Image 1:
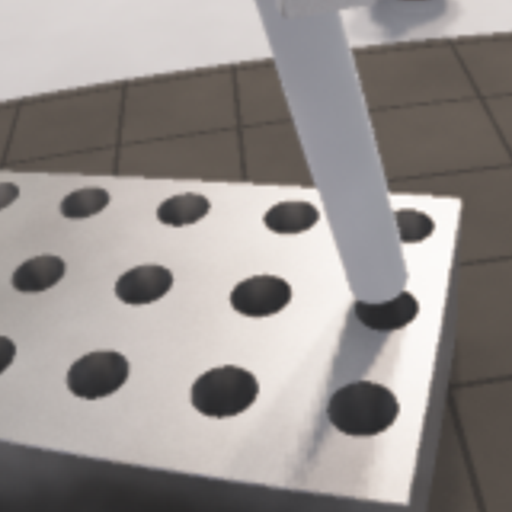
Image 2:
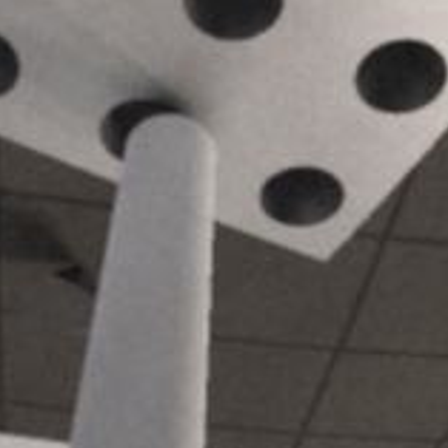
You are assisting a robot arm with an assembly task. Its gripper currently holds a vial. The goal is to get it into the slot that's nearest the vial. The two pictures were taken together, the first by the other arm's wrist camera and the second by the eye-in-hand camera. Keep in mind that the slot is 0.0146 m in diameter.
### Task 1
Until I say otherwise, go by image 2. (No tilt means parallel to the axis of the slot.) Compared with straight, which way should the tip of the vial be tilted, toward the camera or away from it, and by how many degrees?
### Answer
Toward the camera, 10.1°

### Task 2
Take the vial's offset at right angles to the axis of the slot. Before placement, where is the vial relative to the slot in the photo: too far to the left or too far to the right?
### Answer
It's too far to the right.
